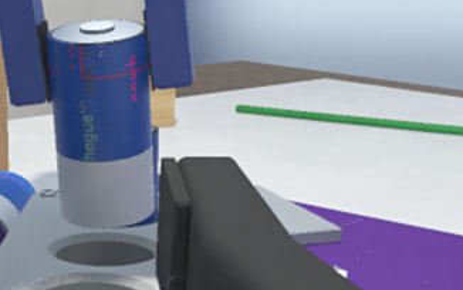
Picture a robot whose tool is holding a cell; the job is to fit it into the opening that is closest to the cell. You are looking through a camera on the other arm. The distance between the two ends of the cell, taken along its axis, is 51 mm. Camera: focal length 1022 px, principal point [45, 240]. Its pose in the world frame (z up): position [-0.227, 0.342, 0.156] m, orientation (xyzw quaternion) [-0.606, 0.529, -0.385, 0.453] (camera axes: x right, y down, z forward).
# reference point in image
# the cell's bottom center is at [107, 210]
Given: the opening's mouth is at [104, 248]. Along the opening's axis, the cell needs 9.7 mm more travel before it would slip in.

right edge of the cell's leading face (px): [154, 207]
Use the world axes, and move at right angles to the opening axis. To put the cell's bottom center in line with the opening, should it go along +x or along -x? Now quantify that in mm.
-x, 4.8 mm
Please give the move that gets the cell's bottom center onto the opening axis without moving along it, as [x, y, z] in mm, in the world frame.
[-4.8, 0.3, 0.0]
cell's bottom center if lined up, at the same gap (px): [104, 214]
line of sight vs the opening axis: 73°
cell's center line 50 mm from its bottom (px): [97, 30]
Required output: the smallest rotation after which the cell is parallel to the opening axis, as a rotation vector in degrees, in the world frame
[3, 8, 0]
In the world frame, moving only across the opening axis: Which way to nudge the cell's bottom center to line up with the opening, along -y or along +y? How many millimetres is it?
+y, 0.3 mm
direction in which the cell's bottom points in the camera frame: [0.08, 0.91, 0.42]
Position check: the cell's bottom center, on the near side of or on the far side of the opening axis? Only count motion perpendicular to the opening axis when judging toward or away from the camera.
far side
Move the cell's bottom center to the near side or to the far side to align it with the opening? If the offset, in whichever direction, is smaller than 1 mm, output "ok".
near side
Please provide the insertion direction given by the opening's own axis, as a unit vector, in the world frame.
[0.00, 0.00, -1.00]
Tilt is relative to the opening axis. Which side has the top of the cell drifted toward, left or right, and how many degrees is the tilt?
Left, 3°
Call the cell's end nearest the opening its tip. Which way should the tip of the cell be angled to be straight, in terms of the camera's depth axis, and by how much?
Toward the camera, 8°
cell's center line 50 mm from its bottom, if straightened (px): [108, 25]
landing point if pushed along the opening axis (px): [107, 243]
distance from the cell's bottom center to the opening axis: 4.8 mm
